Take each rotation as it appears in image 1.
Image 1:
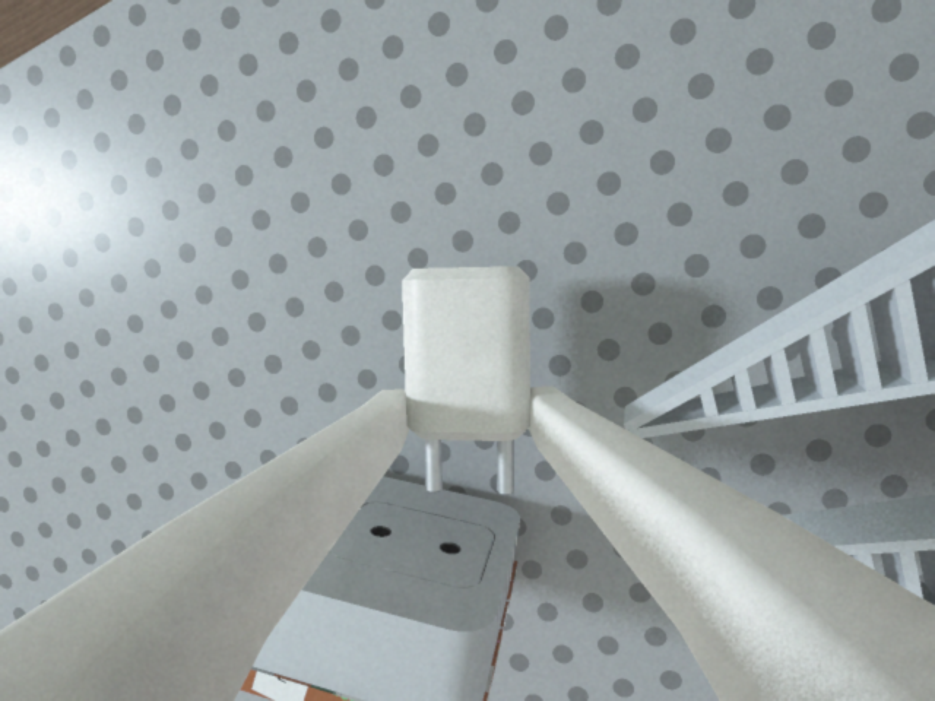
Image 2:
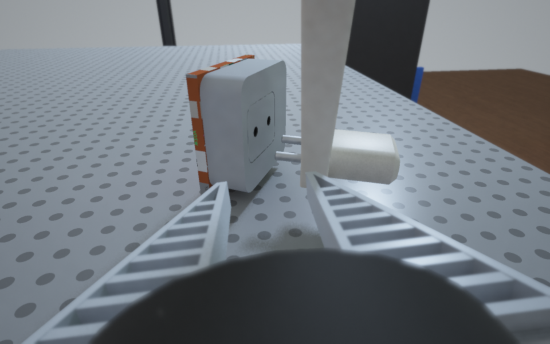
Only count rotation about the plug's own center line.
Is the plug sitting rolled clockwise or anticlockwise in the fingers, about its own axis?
clockwise
